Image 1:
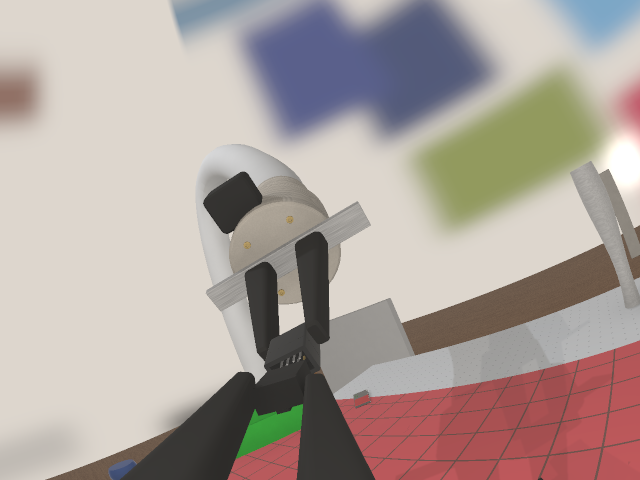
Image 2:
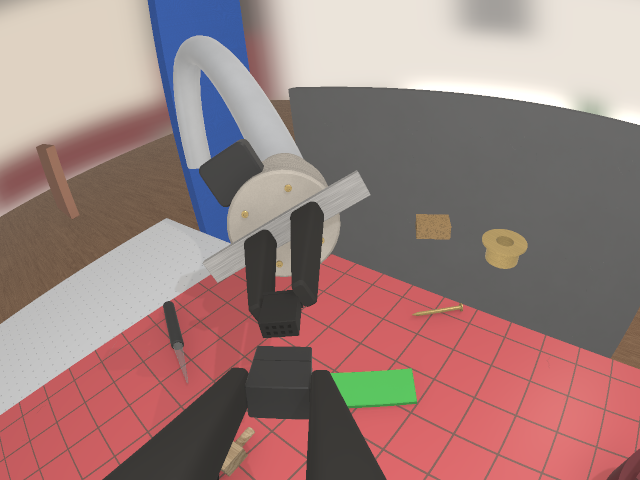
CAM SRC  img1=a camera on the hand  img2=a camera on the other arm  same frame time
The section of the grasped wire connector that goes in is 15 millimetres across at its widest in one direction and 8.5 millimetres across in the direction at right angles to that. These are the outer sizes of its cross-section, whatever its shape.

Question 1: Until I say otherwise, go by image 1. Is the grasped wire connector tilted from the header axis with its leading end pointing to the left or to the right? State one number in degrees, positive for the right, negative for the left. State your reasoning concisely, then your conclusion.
Leading end at (290, 376)
20 mm back along its center line: (276, 397)
If it were straight, that would be at (286, 409)
The difference has a component of 11.4 px to the left
At about 3.3 px/mm, that's 11.4 / 3.3 = 3.5 mm
Its tail end leans asin(3.5 / 20) = 10° that way, so its leading end points to the right
Final answer: +10
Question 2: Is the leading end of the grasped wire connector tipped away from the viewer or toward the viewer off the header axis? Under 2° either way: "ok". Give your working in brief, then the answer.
Leading end at (290, 376)
20 mm back along its center line: (276, 397)
If it were straight, that would be at (286, 409)
The difference has a component of 9.8 px toward the viewer
At about 2.54 px/mm, that's 9.8 / 2.54 = 3.9 mm
Its tail end leans asin(3.9 / 20) = 11° that way, so its leading end points away from the viewer
Final answer: away
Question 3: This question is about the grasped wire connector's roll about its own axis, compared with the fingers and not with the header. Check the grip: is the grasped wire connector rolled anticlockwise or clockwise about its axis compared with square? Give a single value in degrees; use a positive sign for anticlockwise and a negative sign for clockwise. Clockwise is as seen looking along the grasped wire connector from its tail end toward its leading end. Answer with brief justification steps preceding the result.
Across its leading end, its midline runs from (286, 365) to (295, 386)
Square in the fingers, that would run from (290, 364) to (290, 387)
So it's rolled about 21° anticlockwise
Final answer: +21
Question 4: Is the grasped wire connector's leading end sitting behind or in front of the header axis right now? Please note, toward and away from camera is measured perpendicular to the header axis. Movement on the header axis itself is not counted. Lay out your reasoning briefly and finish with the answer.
Image 1: leading end at (290, 376), header at (292, 367)
Image 2: leading end at (278, 329), header at (284, 361)
Let g be the gap along the axis, d the offset away from image 1's camera, and s the offset to the right in image 1
s ≈ -0.1 mm
In image 1 it looks 3.0 mm out along the axis: 0.51 g + 0.86 d = 3.0
In image 2 it looks 12.2 mm out along the axis: 0.55 g - 0.56 d - 0.62 s = 12.2
Solving: g = 16.0 mm, d = -6.0 mm
Final answer: in front
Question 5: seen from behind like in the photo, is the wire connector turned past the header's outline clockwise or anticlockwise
clockwise
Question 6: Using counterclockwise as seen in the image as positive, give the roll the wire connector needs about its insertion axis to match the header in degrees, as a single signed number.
8
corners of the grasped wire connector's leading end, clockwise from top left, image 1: (267, 371), (305, 359), (314, 380), (276, 392)
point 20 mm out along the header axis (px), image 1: (288, 396)
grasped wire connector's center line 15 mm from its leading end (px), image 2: (282, 306)
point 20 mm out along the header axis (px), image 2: (288, 335)
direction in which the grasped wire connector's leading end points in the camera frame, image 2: [-0.02, 0.47, -0.88]
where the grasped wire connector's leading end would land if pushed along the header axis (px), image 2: (274, 350)
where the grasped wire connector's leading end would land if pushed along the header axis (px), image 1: (293, 355)
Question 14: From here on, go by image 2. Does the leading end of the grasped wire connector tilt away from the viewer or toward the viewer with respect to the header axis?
away
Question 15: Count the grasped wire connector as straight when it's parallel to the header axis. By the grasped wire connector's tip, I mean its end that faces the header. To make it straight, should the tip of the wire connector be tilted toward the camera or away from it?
The tip should be tilted 15° toward the camera.
